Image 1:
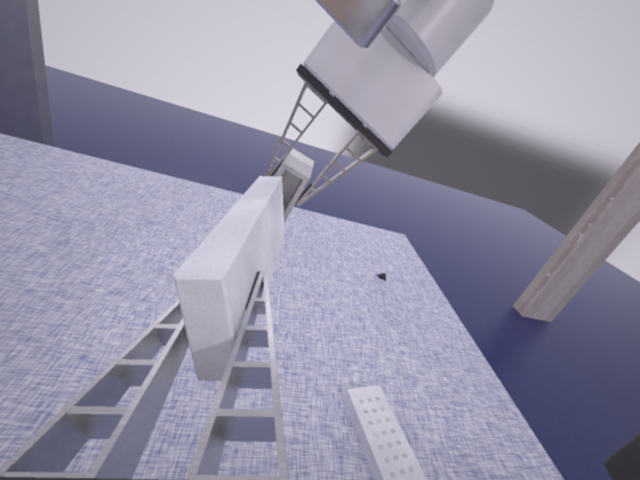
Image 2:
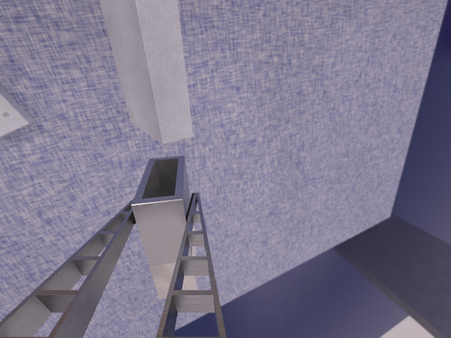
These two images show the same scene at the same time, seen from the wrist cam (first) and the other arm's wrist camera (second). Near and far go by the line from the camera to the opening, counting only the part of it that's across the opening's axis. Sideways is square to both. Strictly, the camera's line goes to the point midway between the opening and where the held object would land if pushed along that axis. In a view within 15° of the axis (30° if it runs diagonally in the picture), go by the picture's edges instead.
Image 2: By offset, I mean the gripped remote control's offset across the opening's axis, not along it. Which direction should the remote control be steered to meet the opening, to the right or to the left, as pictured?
It should be steered to the left.
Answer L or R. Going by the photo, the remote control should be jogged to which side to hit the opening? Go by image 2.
L
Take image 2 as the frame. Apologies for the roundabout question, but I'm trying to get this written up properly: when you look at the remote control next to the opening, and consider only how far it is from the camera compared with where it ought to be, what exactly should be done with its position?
Move it farther from the camera
